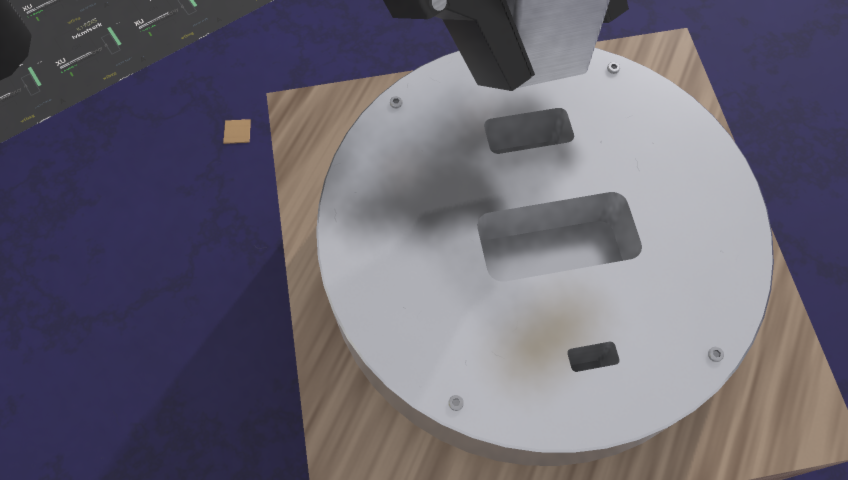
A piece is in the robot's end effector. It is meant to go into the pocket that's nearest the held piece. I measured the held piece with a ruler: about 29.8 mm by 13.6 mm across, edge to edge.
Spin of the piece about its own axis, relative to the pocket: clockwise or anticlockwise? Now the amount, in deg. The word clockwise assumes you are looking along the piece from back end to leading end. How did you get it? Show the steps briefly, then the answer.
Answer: Across its leading end, its midline runs from [500, 75] to [580, 58]
Matched to the pocket, that would run from [499, 73] to [581, 60]
So it's rolled about 3° anticlockwise
Answer: Anticlockwise, 3°

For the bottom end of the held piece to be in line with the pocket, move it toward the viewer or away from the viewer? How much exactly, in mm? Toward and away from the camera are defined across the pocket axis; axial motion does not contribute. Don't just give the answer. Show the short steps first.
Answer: Leading end at [540, 66], pocket at [528, 130]
Gap along the axis ≈ 27.0 mm
Pushed straight in, it lands at [531, 112]
Its miss has a component of 18.0 px away from the viewer
Scale that way ≈ 2.29 px/mm
Offset = 18.0 / 2.29 = 7.9 mm
Answer: Toward, 7.9 mm

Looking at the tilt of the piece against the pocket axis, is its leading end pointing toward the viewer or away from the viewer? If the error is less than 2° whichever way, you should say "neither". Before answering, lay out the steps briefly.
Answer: Leading end at [540, 66]
30 mm back along its center line: [553, 5]
If it were straight, that would be at [553, 4]
The difference has a component of 1.0 px toward the viewer
At about 2.59 px/mm, that's 1.0 / 2.59 = 0.4 mm
Its back end leans asin(0.4 / 30) = 1° that way, so its leading end points away from the viewer
Answer: neither

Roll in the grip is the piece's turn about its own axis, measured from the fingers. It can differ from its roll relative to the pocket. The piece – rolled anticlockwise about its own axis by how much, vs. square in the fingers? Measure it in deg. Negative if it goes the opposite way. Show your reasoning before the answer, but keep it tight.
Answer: Across its leading end, its midline runs from [500, 75] to [580, 58]
Square in the fingers, that would run from [509, 89] to [571, 45]
So it's rolled about 25° clockwise
Answer: -25

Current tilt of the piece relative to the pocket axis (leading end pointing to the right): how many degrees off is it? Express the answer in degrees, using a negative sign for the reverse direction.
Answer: 0
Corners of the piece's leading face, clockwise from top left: [495, 60], [574, 44], [586, 72], [505, 90]
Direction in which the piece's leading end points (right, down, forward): [0.01, 0.41, 0.91]
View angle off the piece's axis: 38°
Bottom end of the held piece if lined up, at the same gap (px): [538, 85]
